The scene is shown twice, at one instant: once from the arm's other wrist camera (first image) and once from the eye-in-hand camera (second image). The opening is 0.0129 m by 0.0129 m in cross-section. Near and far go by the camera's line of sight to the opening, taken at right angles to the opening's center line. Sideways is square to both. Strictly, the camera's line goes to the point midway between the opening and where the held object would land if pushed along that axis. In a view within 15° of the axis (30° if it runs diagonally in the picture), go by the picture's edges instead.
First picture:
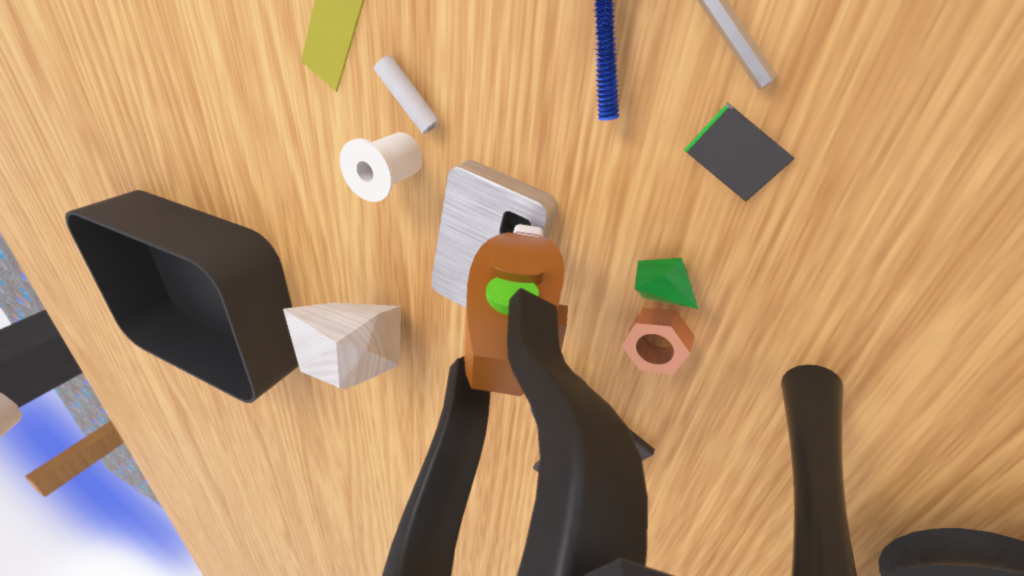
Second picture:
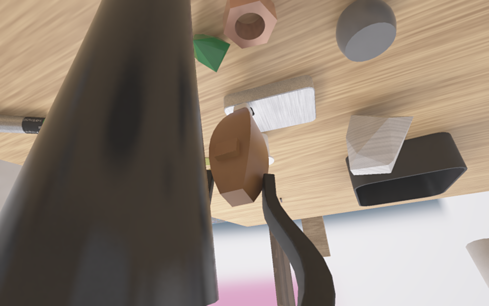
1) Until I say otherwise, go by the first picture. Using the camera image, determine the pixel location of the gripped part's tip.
(528, 237)

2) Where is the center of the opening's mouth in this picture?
(514, 228)

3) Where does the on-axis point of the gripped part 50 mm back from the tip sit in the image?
(512, 308)

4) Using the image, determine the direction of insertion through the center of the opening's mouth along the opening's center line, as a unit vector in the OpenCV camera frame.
[0.44, -0.48, 0.76]

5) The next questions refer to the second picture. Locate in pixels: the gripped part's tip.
(243, 109)

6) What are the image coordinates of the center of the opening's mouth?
(245, 112)

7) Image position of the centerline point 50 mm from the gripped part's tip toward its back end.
(240, 155)

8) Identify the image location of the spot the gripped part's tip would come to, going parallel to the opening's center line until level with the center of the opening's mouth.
(242, 107)

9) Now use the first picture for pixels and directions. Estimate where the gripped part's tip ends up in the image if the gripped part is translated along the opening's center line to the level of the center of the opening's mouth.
(530, 235)

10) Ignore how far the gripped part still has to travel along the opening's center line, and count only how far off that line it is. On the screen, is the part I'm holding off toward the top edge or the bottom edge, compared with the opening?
bottom

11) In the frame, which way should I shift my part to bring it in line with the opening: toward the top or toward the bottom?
top

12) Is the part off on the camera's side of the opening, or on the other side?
the camera's side

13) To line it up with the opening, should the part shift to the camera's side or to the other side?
the other side

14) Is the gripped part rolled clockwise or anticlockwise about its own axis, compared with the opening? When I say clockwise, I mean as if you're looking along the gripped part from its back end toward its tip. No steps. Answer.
Anticlockwise

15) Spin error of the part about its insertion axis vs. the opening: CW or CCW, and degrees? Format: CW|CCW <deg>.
CCW 8

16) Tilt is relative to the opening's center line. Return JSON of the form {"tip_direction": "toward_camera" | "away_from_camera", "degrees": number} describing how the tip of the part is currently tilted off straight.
{"tip_direction": "away_from_camera", "degrees": 9}

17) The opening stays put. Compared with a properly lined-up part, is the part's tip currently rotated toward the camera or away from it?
The tip is rotated 9° away from the camera.

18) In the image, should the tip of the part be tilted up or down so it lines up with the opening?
down

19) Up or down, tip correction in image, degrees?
Down 16°

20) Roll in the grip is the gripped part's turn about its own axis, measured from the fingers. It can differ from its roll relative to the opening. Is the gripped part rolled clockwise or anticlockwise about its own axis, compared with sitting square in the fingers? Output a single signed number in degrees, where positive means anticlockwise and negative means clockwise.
28

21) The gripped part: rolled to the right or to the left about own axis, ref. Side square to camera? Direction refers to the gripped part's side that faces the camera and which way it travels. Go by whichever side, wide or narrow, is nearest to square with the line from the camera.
Left

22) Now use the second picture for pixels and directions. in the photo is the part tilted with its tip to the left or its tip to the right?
right

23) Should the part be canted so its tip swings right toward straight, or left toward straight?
Left
